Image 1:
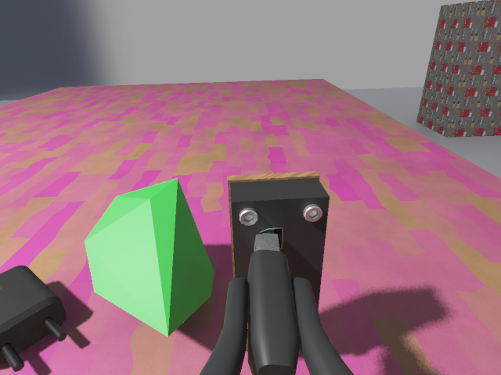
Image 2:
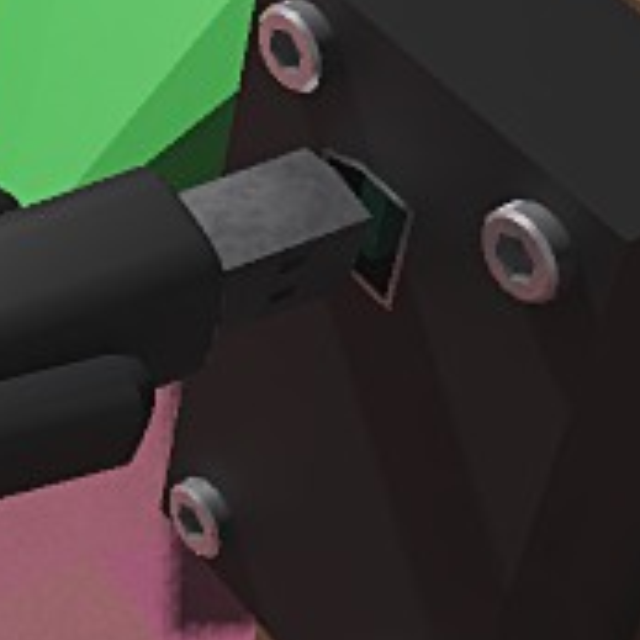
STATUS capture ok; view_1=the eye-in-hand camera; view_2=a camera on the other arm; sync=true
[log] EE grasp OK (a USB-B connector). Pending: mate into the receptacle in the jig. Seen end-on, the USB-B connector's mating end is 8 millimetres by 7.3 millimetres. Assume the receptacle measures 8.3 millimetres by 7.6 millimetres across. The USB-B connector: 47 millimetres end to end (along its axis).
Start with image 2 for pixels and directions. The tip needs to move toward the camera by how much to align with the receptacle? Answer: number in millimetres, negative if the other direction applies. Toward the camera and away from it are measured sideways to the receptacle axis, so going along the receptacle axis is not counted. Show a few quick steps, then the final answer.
Image 2: tip at (330, 211), receptacle at (358, 221)
Image 1: tip at (265, 241), receptacle at (270, 239)
Let g be the gap along the axis, d the offset away from image 2's camera, and s the offset downward in image 2
s ≈ -1.3 mm
In image 2 it looks 1.4 mm out along the axis: 0.84 g + 0.54 d = 1.4
In image 1 it looks -2.1 mm across the axis (right is positive): -0.73 d + 0.68 s = -2.1
Solving: g = 0.6 mm, d = 1.7 mm
Answer: 1.7

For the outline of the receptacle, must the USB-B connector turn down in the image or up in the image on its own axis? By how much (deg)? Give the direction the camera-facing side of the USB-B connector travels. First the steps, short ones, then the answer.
Across its tip, its midline runs from (300, 172) to (362, 252)
Matched to the receptacle, that would run from (299, 177) to (363, 247)
So it's rolled about 8° down in the image
Answer: Up, 8 deg

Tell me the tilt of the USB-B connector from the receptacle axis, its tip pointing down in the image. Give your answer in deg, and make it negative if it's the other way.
2

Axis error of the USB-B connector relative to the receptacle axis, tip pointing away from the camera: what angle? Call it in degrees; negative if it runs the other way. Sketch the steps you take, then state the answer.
If it were straight, the USB-B connector would be seen about 58° from end-on
It's seen about 62° from end-on
Its tail end leans 62 - 58 = 4° away from the camera, so its tip points toward the camera
Answer: -4

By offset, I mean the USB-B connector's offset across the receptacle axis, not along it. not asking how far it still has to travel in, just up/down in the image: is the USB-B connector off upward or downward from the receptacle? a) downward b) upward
b

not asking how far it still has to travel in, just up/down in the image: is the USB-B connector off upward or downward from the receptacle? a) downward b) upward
b
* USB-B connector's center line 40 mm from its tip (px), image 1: (273, 348)
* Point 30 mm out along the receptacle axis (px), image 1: (286, 306)
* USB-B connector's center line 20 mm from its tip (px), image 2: (67, 307)
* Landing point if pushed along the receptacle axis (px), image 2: (337, 209)
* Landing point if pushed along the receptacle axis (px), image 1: (265, 241)

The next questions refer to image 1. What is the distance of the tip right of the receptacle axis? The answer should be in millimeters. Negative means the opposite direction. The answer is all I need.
-2.1

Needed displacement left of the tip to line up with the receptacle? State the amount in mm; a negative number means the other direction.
-2.1
